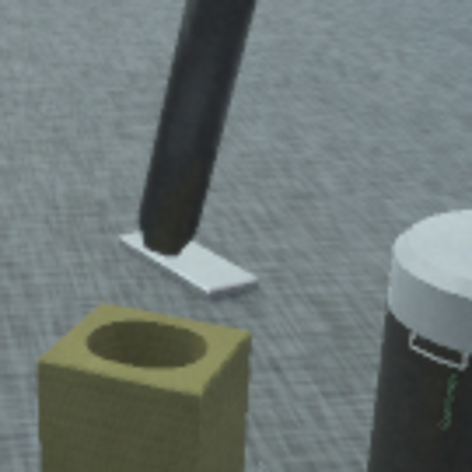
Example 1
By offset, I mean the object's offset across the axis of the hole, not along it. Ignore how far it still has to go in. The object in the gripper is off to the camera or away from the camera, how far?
Away from the camera, 18.3 mm.
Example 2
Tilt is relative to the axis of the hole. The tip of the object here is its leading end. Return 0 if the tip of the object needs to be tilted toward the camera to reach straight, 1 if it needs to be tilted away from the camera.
0
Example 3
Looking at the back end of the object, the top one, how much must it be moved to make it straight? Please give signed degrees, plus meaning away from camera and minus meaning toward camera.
+5°
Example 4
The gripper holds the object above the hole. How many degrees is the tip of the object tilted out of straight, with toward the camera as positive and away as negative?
-5°
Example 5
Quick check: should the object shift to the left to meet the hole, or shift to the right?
It should shift to the left.
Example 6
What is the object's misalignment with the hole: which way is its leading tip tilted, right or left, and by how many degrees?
Left, 11 degrees
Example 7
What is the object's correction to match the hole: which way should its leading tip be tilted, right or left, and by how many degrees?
Right, 11 degrees
